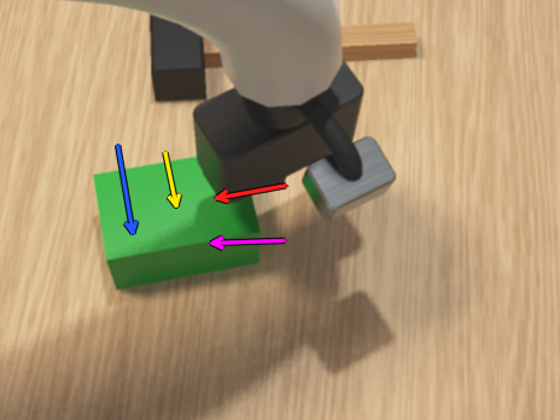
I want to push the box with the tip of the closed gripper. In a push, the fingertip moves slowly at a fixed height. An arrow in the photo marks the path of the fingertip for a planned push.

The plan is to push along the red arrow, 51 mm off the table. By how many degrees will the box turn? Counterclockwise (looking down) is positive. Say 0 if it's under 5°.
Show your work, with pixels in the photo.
The push goes from (285, 185) to (217, 198).
In the photo, it goes mostly left.
The center of mass is at (178, 219). Projected to the push's height, it's at (176, 207).
The push's line passes through the center of mass.
Pushing left, through the center of mass, slides it with almost no turn.
Answer: 0
